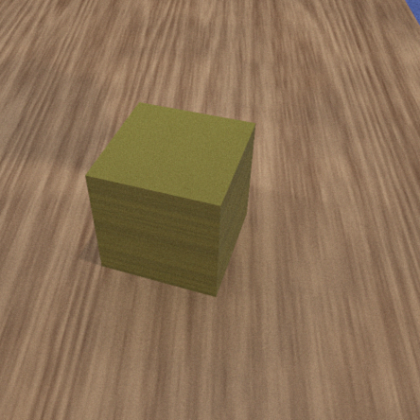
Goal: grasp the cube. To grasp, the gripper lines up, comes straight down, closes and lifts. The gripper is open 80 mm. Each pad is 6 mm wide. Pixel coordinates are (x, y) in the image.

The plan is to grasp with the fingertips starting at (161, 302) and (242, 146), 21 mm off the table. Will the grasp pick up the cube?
Yes
